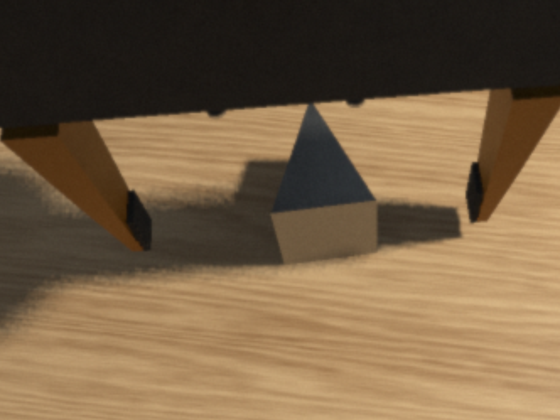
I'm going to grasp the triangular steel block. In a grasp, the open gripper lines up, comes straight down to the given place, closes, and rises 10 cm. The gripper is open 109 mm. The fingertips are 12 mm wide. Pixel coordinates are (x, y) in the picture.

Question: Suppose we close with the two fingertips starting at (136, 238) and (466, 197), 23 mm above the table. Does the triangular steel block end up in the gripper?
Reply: Yes
